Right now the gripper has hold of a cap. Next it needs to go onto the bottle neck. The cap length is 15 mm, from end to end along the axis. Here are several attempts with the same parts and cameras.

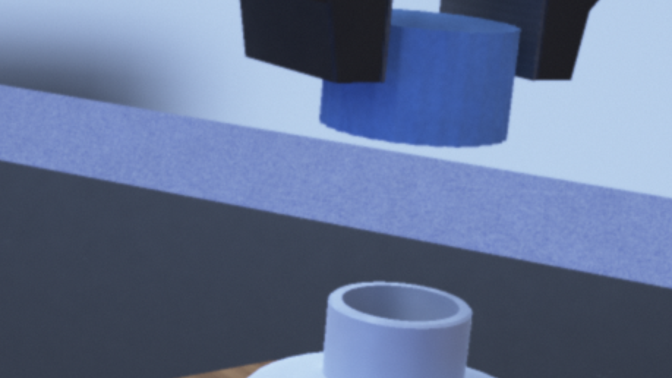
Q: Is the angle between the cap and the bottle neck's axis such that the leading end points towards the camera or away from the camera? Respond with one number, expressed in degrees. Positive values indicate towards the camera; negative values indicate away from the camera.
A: 0
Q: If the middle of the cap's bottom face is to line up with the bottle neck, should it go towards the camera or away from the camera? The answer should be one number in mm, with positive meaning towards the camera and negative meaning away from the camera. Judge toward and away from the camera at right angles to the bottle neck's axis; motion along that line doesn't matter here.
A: -1.7
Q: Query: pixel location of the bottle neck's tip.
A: (400, 302)
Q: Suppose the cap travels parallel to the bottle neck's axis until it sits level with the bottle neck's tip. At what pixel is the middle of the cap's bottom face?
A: (395, 305)
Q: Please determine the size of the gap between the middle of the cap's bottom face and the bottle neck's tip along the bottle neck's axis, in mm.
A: 26.7

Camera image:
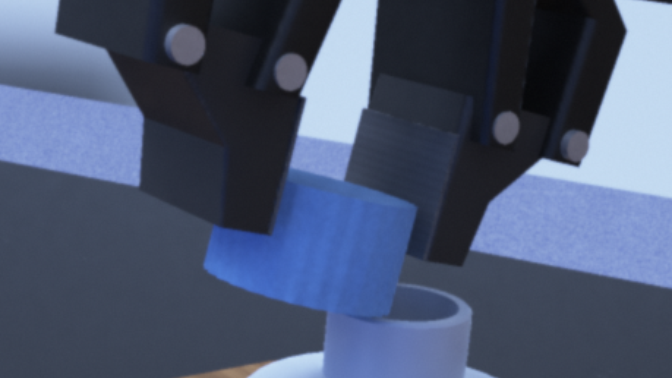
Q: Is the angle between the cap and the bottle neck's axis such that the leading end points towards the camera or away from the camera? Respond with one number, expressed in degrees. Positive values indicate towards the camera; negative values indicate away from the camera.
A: 8
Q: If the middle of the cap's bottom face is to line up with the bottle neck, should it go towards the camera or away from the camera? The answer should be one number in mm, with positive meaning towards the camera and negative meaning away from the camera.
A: -10.9
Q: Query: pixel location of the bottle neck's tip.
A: (400, 302)
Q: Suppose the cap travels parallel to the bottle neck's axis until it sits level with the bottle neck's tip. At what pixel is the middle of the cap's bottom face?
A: (294, 315)
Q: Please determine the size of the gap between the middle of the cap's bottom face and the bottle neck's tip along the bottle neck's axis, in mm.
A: 4.0

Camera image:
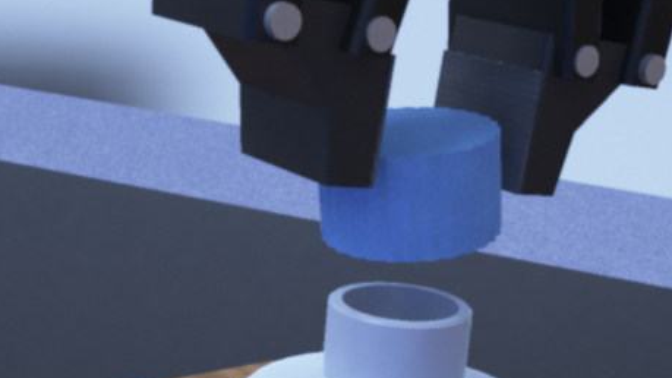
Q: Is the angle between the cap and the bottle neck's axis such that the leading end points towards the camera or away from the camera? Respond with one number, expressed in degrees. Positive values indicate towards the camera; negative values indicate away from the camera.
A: -6
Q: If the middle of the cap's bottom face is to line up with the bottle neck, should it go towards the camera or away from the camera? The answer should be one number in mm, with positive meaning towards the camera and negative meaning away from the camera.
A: 3.7
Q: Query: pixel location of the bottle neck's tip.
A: (400, 302)
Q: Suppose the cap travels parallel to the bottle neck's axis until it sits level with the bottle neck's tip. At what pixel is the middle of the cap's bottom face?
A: (404, 295)
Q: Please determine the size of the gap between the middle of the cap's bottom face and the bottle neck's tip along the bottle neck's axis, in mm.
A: 10.4

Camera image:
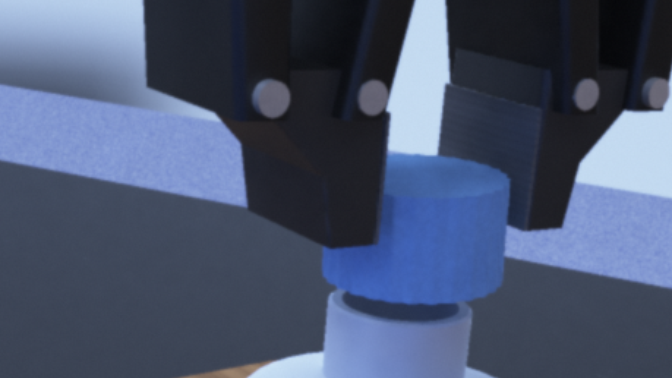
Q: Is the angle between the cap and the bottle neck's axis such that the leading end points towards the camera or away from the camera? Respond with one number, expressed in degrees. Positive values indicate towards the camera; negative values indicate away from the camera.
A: -2
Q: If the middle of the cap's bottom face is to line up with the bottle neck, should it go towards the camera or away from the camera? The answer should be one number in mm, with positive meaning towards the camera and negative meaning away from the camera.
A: 1.3
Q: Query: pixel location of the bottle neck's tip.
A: (400, 302)
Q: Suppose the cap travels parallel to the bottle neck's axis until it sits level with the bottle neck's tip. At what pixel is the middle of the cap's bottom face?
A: (409, 301)
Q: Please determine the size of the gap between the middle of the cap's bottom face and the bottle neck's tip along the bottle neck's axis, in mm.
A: 4.1

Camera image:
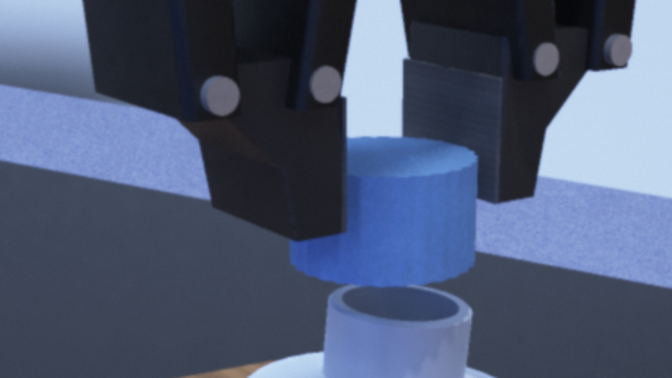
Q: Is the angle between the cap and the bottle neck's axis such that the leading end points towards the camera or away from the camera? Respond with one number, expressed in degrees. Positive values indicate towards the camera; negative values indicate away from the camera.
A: -2
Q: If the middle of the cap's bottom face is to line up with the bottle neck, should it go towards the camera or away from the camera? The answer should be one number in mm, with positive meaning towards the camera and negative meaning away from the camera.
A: -2.6
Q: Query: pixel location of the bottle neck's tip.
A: (400, 302)
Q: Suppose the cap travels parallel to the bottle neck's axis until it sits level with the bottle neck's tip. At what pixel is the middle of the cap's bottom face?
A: (377, 305)
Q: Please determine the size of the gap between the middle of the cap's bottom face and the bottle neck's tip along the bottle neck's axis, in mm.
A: 7.2

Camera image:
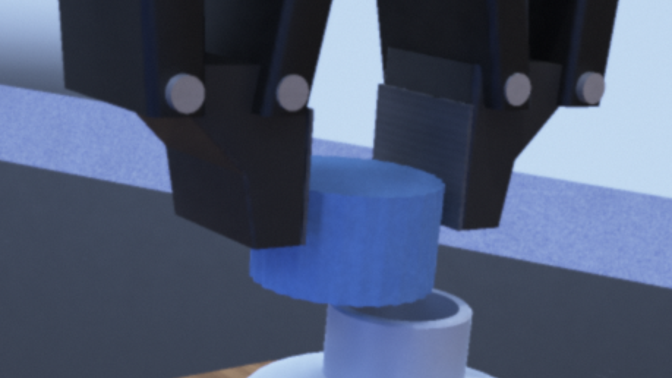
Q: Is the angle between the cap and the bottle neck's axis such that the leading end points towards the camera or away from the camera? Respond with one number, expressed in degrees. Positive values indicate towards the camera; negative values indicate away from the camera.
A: 0
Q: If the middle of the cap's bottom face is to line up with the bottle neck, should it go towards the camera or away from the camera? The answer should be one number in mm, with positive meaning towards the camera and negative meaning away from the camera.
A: -3.9
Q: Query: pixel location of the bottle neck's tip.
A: (400, 302)
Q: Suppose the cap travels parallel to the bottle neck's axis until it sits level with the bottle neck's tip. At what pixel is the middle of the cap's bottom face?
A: (339, 304)
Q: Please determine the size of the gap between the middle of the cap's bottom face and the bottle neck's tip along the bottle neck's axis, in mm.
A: 4.0

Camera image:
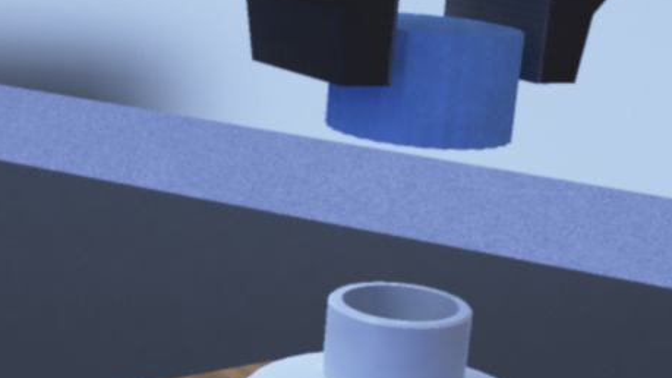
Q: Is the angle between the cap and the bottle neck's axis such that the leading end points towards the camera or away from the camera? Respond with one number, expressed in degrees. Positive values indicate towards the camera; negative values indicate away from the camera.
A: 0
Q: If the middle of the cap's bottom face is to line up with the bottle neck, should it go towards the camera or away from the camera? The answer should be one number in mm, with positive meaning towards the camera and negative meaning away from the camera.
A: 0.0
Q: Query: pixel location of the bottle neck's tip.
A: (400, 302)
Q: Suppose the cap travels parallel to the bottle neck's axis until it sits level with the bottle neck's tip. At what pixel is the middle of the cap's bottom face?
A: (400, 302)
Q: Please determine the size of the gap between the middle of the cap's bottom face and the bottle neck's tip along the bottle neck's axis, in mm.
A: 26.1

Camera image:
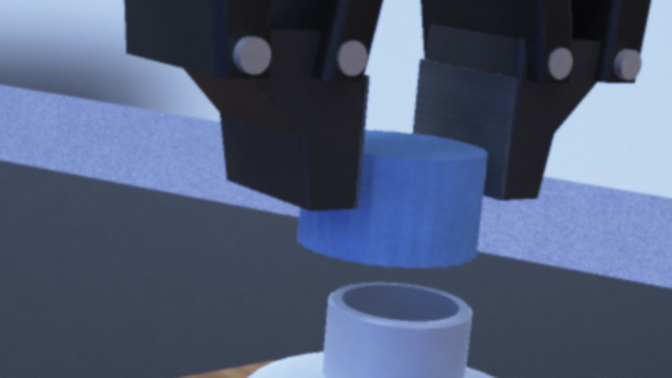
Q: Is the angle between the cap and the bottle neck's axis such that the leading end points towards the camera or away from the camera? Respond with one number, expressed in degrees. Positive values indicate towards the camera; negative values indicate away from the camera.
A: 2
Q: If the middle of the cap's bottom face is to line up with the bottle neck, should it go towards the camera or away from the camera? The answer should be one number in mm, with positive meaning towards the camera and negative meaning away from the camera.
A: 3.0
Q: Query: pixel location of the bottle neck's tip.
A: (400, 302)
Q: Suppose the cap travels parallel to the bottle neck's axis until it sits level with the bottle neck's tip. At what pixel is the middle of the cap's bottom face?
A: (382, 294)
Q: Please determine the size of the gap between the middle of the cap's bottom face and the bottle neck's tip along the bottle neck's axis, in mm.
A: 7.8
